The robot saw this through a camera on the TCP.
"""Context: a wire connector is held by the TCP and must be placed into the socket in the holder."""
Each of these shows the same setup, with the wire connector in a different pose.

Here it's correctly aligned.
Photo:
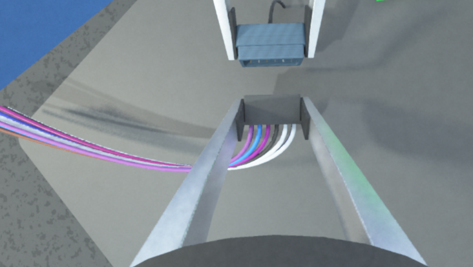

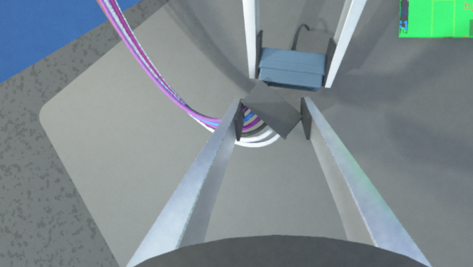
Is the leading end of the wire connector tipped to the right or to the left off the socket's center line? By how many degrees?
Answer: Right, 34°
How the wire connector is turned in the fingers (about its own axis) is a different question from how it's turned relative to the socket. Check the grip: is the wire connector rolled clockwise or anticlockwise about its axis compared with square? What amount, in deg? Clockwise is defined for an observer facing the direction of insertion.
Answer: Anticlockwise, 1°
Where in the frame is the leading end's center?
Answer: [281, 98]

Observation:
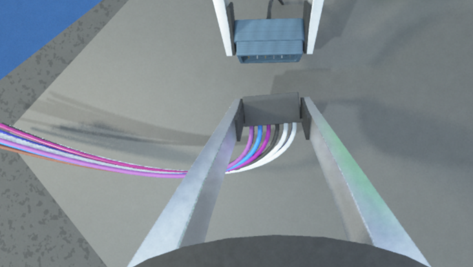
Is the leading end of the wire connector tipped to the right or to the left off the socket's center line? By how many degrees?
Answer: Left, 3°
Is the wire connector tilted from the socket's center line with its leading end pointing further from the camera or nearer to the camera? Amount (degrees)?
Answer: Further, 1°
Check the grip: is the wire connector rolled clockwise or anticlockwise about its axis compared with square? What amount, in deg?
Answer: 0°
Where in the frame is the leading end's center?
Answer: [270, 95]

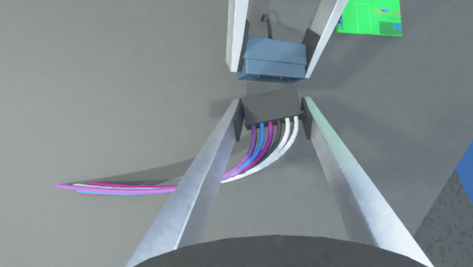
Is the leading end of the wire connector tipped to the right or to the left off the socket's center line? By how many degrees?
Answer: Left, 10°
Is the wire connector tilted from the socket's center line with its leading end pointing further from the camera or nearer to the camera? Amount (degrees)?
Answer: Further, 15°
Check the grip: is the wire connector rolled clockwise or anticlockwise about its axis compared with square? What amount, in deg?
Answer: Anticlockwise, 1°
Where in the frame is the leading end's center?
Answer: [268, 95]

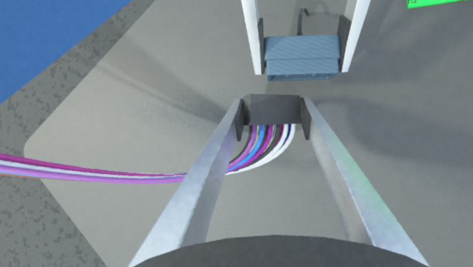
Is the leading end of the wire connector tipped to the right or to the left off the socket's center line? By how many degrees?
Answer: Left, 1°
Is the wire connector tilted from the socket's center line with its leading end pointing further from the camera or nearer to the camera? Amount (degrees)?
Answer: 0°
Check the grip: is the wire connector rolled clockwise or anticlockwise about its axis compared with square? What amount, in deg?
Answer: Clockwise, 24°
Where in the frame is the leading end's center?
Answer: [271, 95]
